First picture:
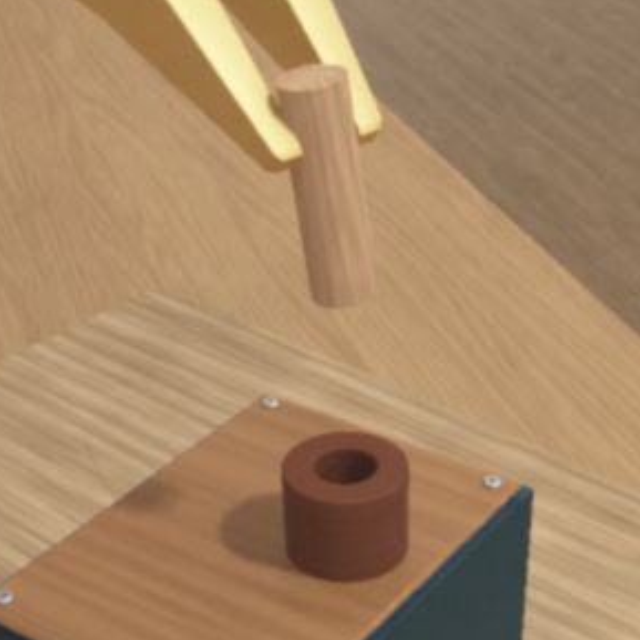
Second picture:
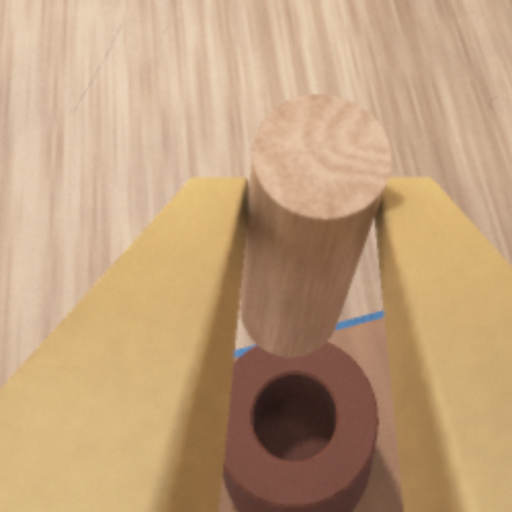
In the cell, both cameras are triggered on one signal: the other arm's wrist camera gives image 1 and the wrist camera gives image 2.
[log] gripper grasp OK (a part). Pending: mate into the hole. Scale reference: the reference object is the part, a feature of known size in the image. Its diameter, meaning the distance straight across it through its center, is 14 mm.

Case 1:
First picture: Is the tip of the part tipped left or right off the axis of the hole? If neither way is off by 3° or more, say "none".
right

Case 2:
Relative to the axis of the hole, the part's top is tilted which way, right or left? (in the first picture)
left

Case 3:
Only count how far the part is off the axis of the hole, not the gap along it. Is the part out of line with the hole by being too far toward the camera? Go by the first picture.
Yes

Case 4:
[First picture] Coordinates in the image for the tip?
[344, 292]

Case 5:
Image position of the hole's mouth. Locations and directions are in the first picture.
[345, 465]

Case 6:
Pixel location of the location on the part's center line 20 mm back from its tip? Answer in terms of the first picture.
[330, 202]

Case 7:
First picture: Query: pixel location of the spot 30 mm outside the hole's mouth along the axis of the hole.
[342, 349]

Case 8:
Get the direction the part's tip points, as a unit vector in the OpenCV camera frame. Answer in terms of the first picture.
[0.13, 0.78, 0.62]

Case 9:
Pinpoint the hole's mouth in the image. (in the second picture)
[294, 415]

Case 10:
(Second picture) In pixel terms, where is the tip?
[290, 306]

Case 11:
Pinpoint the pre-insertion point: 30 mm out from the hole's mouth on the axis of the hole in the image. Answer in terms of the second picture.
[292, 352]

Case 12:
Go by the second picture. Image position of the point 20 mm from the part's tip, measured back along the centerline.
[301, 251]

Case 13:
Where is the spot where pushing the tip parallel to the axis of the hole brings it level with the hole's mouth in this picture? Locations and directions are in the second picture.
[294, 409]

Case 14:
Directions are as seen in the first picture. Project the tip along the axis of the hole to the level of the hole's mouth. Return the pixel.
[348, 467]
